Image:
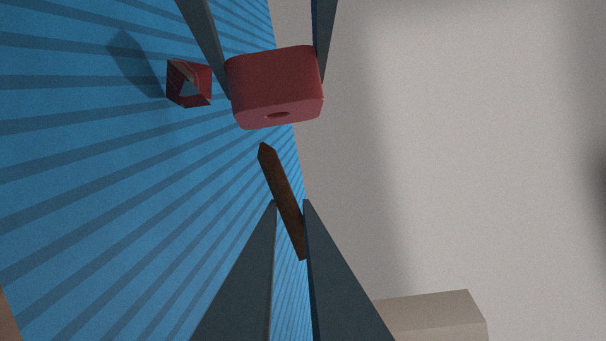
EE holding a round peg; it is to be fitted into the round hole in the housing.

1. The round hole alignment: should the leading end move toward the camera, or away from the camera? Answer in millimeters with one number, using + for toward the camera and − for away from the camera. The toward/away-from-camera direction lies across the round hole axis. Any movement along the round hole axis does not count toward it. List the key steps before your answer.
Leading end at (261, 142), round hole at (277, 115)
Gap along the axis ≈ 9.0 mm
Pushed straight in, it lands at (257, 120)
Its miss has a component of 1.5 px away from the camera
Scale that way ≈ 0.56 px/mm
Offset = 1.5 / 0.56 = 2.7 mm
Answer: +2.7
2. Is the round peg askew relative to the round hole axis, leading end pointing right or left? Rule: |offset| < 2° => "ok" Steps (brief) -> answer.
Leading end at (261, 142)
30 mm back along its center line: (290, 213)
If it were straight, that would be at (274, 218)
The difference has a component of 16.7 px right
At about 2.6 px/mm, that's 16.7 / 2.6 = 6.4 mm
Its back end leans asin(6.4 / 30) = 12° that way, so its leading end points left
Answer: Left
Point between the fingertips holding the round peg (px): (289, 206)
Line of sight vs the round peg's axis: 81°
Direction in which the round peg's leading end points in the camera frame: [-0.38, -0.92, 0.07]
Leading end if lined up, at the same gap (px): (281, 138)
